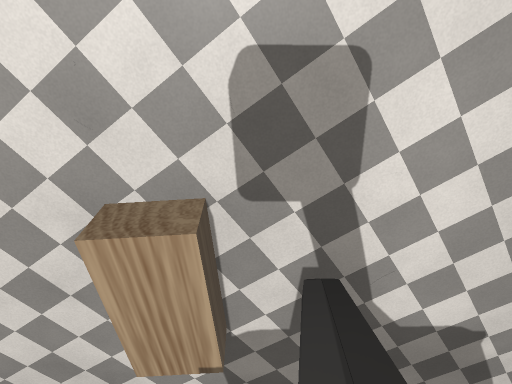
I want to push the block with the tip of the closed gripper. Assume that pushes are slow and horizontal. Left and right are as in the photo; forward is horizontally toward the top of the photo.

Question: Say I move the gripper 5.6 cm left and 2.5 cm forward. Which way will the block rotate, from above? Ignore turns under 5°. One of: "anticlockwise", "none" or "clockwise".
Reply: anticlockwise
